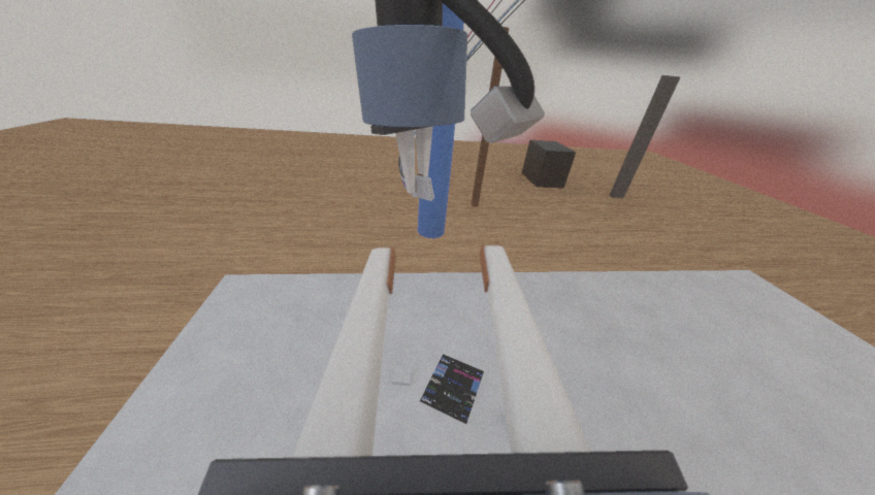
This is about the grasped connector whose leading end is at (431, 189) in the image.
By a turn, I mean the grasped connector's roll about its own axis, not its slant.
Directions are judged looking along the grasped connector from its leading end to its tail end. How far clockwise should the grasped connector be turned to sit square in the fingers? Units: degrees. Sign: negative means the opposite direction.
14.3
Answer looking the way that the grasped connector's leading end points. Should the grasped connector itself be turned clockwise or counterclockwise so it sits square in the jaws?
Counterclockwise
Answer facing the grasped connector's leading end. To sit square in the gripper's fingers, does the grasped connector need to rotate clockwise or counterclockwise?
Clockwise
